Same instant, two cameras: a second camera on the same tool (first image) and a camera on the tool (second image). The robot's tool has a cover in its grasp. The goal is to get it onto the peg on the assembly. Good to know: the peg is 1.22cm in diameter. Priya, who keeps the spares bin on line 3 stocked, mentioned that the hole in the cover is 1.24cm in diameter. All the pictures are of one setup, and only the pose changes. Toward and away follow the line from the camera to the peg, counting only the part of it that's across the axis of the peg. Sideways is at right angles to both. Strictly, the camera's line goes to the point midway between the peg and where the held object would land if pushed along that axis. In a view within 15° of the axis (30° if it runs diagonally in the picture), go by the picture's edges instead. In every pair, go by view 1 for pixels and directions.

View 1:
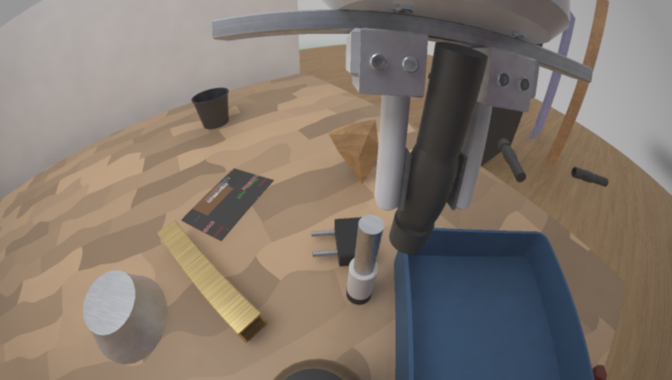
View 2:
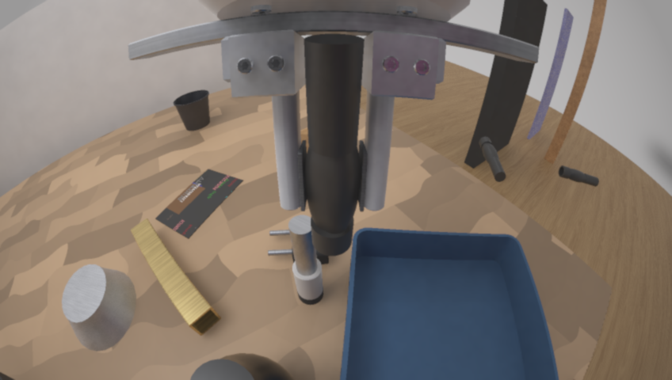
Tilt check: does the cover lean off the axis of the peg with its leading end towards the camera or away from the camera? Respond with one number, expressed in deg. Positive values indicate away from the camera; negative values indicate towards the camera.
+2

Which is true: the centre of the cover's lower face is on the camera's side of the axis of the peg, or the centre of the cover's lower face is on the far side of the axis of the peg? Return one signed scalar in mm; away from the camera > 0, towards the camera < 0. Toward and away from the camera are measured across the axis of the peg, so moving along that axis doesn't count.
-6.8

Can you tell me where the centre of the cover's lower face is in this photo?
(407, 238)

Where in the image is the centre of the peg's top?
(371, 224)

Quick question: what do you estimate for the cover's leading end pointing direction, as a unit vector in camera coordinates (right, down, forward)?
[-0.02, 0.72, 0.69]

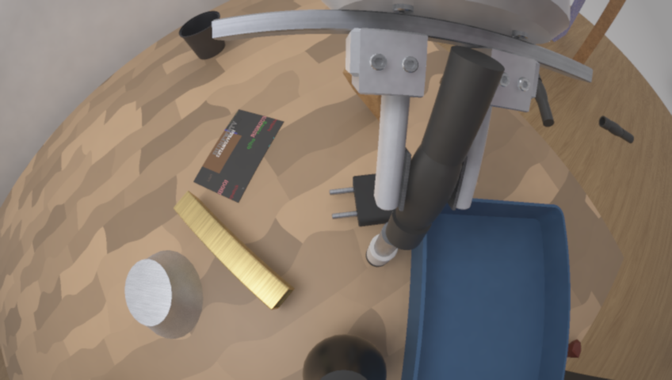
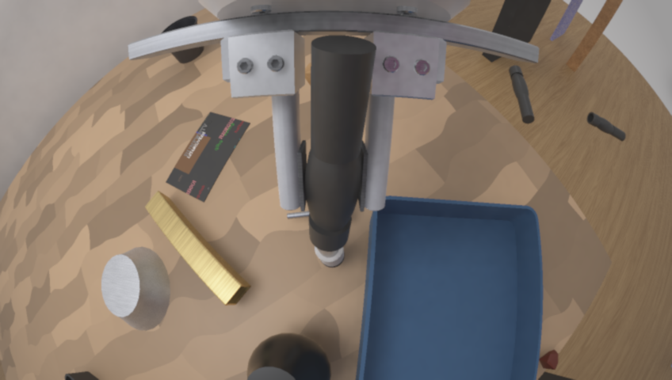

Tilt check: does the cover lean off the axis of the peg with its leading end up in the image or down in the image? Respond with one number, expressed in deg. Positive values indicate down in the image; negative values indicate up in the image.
+18

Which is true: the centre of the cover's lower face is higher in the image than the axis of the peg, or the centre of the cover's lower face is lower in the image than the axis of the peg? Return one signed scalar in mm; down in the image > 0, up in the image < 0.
+1.8

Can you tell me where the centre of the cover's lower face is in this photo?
(404, 233)

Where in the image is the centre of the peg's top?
(394, 232)

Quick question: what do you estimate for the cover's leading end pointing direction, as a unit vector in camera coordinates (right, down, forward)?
[-0.06, 0.65, 0.76]

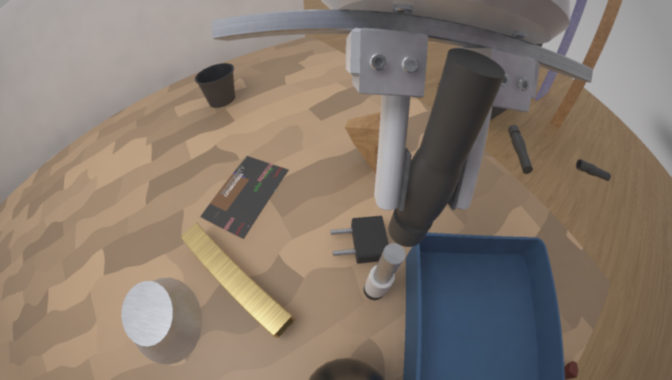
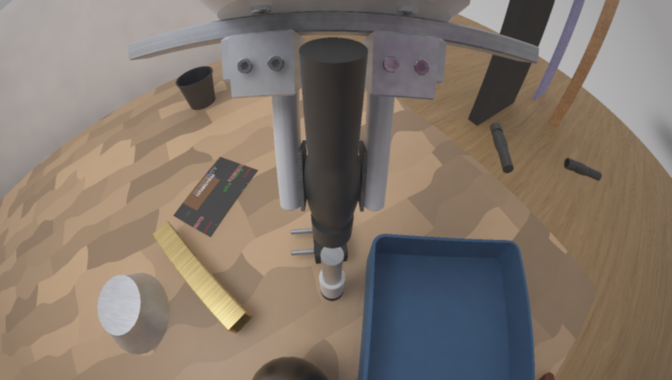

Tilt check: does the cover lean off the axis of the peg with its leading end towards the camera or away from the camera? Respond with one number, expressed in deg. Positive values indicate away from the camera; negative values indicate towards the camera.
0

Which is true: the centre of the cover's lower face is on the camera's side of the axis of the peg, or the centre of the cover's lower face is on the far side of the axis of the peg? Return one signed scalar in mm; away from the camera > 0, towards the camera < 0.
0.0

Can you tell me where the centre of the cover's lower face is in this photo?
(406, 230)

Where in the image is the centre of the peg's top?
(394, 253)

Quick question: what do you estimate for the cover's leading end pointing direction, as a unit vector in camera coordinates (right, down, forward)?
[-0.01, 0.60, 0.80]
